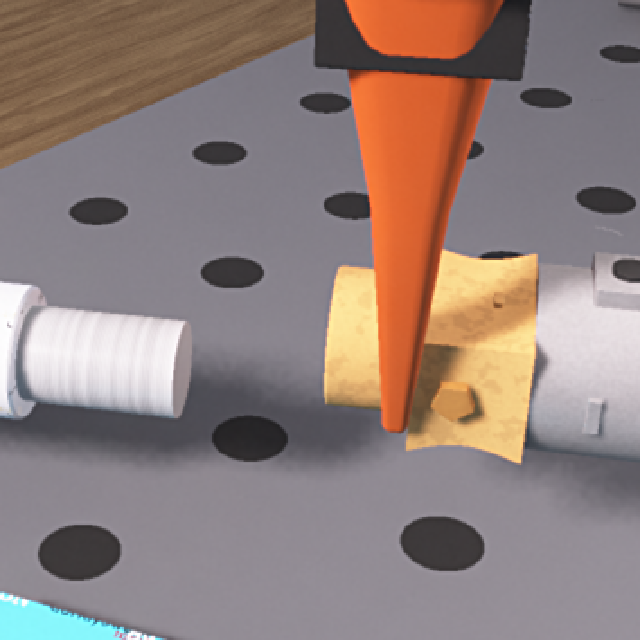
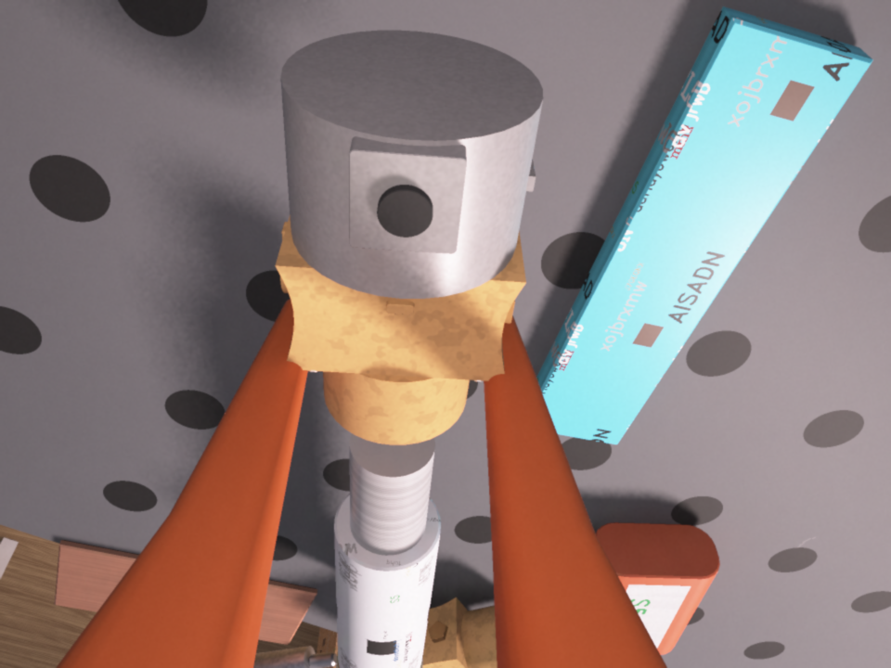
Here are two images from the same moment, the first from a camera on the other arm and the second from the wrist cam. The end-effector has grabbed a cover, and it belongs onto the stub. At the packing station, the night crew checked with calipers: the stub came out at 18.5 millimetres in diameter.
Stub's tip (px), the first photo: (182,370)
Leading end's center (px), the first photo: (333,335)
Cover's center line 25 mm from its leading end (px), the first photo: (473,349)
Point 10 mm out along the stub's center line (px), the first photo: (234,375)
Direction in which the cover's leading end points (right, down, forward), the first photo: [-0.98, -0.10, 0.19]
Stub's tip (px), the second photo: (392,442)
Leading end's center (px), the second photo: (395,390)
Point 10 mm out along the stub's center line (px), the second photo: (394,411)
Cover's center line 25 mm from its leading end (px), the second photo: (402,279)
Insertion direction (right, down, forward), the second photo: [-0.09, 0.74, 0.67]
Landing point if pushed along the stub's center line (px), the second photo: (390,486)
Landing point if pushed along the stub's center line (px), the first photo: (181,318)

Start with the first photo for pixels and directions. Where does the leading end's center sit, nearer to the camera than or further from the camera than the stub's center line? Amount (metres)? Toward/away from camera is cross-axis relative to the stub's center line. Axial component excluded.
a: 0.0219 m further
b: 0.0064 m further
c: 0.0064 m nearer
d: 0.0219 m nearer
c

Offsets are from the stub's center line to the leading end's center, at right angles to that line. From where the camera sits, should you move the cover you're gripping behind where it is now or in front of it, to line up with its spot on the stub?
Behind

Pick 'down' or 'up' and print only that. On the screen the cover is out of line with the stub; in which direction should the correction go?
down
